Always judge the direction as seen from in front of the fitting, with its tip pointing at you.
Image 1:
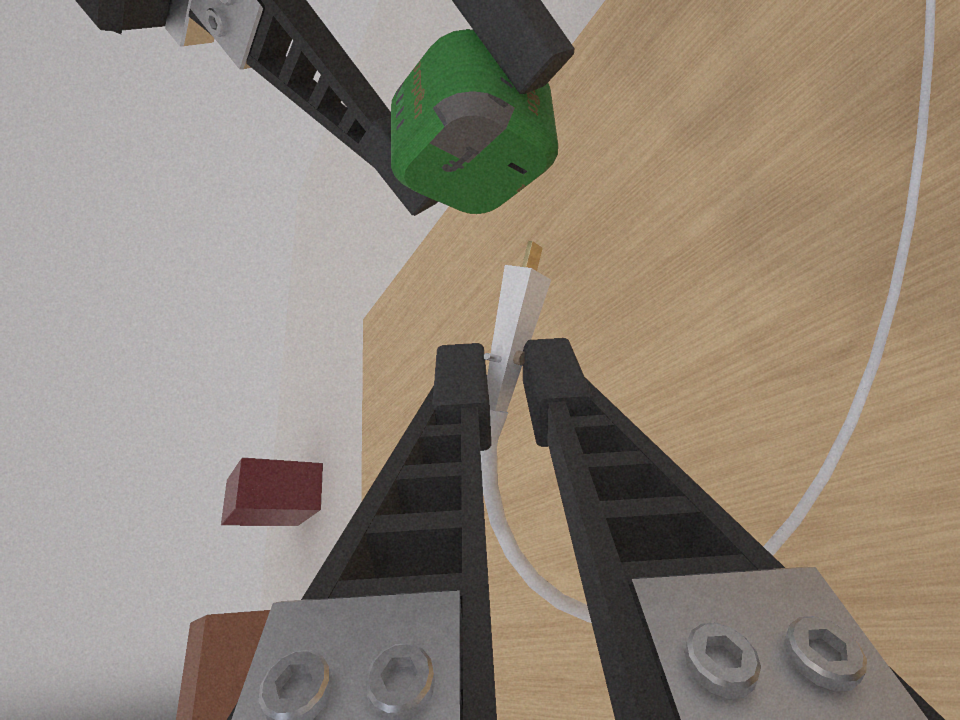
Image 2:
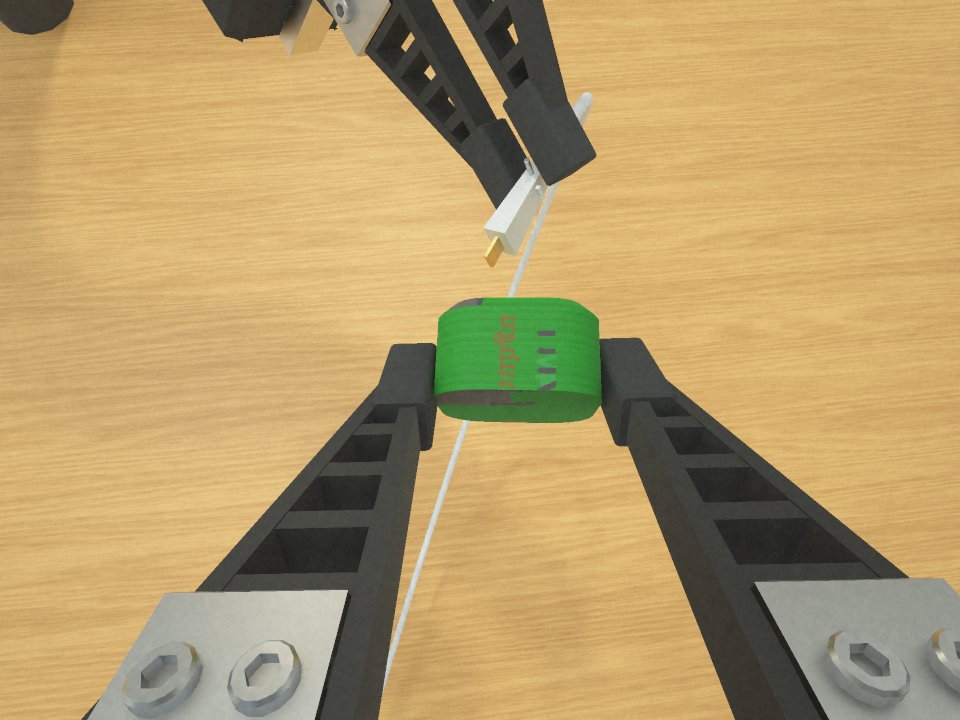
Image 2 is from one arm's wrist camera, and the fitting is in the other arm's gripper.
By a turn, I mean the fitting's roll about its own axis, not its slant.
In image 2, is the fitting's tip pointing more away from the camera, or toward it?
toward
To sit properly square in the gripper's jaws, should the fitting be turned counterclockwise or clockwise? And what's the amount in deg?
counterclockwise, 35.0°
